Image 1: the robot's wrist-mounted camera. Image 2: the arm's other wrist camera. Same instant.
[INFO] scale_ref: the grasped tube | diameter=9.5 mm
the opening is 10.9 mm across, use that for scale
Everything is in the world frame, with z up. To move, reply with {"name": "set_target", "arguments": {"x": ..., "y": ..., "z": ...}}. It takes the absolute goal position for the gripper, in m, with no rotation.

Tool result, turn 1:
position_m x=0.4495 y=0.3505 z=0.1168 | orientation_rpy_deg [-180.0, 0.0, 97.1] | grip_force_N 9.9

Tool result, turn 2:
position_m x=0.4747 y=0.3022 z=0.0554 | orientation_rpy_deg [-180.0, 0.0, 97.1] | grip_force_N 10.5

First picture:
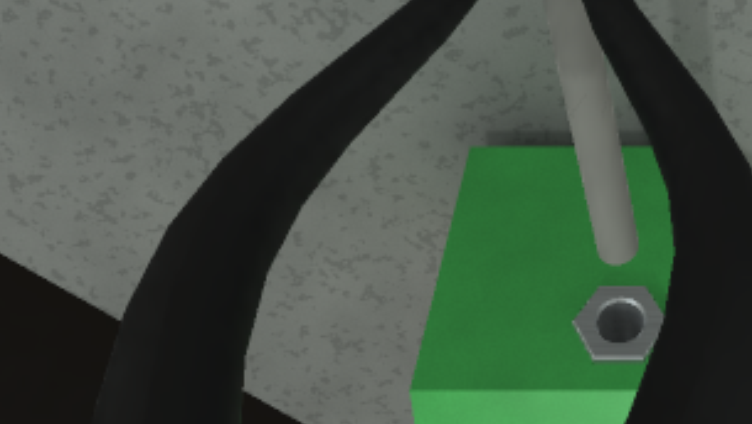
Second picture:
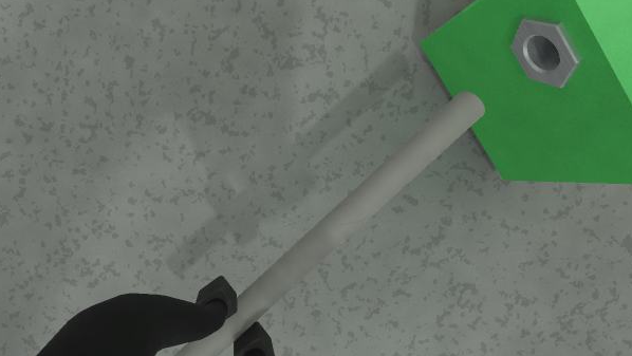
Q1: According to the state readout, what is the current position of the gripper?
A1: x=0.4747 y=0.3022 z=0.0554
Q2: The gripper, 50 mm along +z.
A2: {"name": "set_target", "arguments": {"x": 0.4747, "y": 0.3022, "z": 0.1054}}
